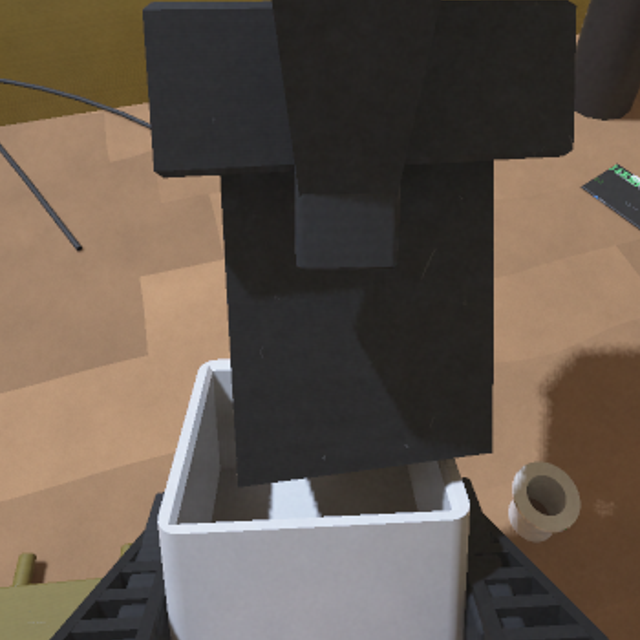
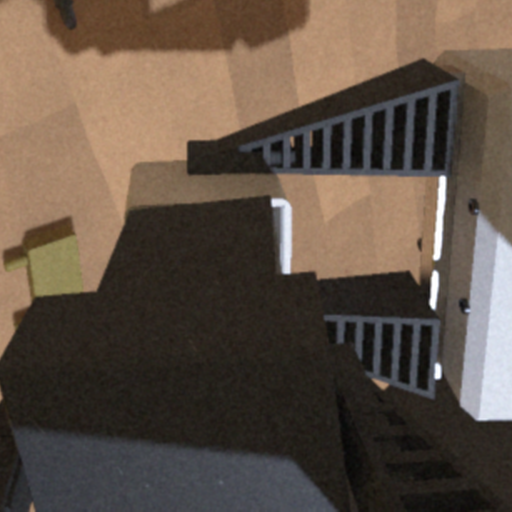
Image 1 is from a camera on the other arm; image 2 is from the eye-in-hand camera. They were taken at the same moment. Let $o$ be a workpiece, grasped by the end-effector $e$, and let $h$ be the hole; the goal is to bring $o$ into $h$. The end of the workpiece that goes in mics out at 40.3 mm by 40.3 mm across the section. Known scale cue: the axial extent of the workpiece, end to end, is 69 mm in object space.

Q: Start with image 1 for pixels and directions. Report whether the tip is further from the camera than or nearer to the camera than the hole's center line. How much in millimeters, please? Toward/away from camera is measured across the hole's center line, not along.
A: 0 mm

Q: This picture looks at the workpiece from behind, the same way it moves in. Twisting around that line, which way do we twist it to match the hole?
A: Clockwise.

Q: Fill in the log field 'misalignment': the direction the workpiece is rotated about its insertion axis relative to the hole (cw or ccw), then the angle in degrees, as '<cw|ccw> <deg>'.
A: ccw 7.7

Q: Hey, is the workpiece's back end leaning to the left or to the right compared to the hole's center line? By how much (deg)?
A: 0.7° left

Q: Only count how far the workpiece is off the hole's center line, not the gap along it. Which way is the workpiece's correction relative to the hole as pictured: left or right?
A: Left

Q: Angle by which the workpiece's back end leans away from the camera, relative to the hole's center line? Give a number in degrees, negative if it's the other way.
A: 7.7

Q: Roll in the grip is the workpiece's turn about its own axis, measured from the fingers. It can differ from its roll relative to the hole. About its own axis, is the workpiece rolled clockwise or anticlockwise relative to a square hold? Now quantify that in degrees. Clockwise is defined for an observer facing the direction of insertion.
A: 7.8° anticlockwise
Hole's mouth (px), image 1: (312, 424)
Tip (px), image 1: (344, 407)
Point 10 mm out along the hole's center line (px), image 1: (311, 377)
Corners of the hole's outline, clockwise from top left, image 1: (212, 366), (407, 358), (452, 505), (175, 519)
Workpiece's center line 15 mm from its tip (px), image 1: (341, 329)
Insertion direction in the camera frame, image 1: [0.02, 0.96, 0.27]
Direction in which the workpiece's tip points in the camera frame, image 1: [0.03, 0.99, 0.14]
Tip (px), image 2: (210, 265)
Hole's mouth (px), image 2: (209, 276)
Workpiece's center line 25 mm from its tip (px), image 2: (203, 324)
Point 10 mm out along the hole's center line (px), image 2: (211, 298)
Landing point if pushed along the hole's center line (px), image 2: (209, 258)
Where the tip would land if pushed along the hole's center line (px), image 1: (344, 423)

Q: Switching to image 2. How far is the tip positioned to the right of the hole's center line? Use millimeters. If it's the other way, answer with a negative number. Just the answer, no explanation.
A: 1
